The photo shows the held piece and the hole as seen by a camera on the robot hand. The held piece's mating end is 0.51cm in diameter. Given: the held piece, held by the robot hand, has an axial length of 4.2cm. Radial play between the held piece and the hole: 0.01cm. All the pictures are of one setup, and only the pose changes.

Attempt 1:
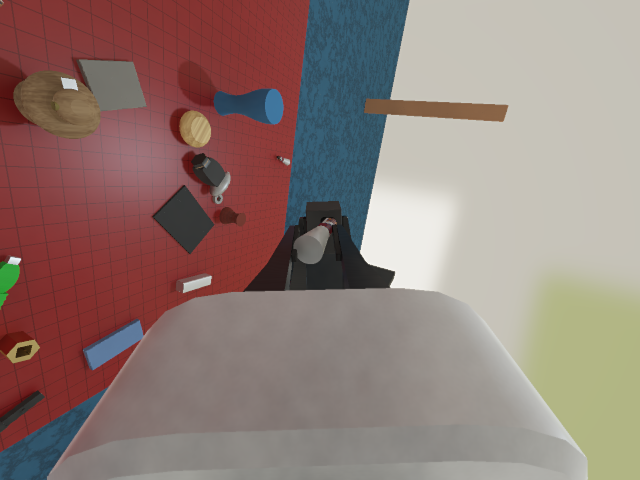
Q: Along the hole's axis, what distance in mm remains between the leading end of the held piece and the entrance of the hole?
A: 1 mm

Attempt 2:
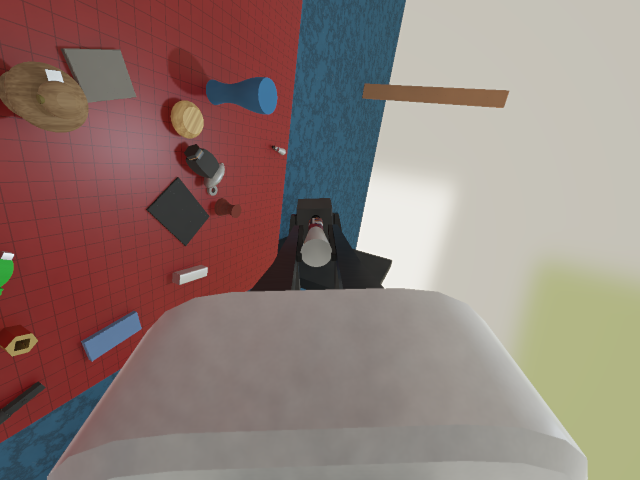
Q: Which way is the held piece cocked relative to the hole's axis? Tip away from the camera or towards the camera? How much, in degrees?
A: 0 degrees
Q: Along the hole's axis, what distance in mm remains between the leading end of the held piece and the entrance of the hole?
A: 2 mm
